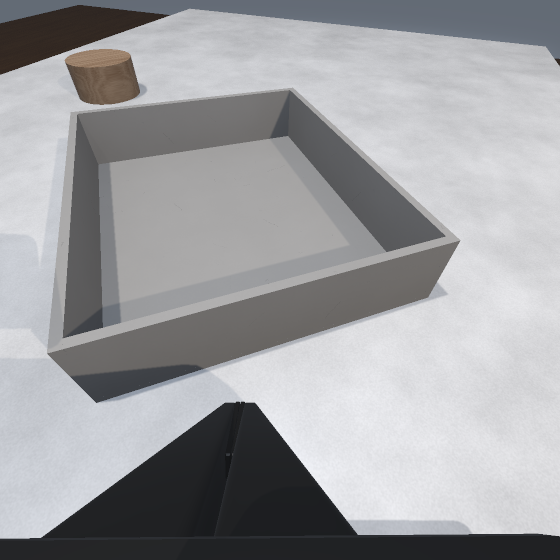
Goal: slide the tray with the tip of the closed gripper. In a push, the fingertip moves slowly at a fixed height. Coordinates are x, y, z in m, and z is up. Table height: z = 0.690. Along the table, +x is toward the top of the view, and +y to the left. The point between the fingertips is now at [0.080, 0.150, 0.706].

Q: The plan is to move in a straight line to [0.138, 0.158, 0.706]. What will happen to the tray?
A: It slides along with almost no turn.

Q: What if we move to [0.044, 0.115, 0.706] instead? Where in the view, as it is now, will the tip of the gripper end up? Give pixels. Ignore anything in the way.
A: [366, 555]

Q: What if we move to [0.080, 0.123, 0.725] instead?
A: [331, 386]
